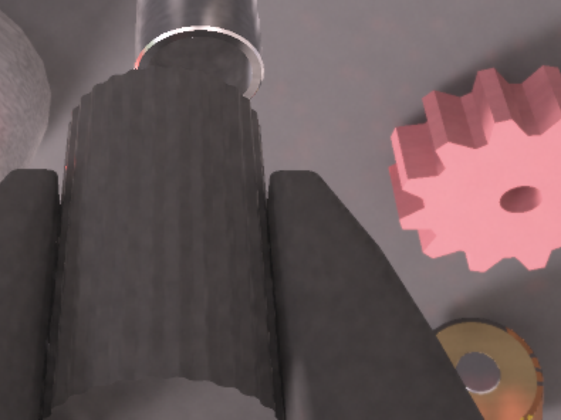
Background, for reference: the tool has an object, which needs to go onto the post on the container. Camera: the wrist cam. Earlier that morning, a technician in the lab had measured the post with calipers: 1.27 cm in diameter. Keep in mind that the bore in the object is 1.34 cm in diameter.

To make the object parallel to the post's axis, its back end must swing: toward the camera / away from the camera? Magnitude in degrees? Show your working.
Leading end at [164, 133]
20 mm back along its center line: [162, 332]
If it were straight, that would be at [163, 332]
The difference has a component of 0.3 px away from the camera
At about 7.21 px/mm, that's 0.3 / 7.21 = 0.0 mm
Its back end leans asin(0.0 / 20) = 0° that way
Answer: 0°

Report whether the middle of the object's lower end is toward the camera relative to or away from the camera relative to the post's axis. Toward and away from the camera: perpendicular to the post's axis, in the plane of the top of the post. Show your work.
Leading end at [164, 133], post at [199, 75]
Gap along the axis ≈ 5.9 mm
Pushed straight on, it lands at [164, 86]
Its miss has a component of 10.9 px away from the camera
Scale that way ≈ 7.18 px/mm
Offset = 10.9 / 7.18 = 1.5 mm
Answer: away
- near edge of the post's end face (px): [199, 27]
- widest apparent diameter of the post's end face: 130 px
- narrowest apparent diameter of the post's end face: 91 px
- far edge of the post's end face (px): [199, 119]
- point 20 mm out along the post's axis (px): [205, 254]
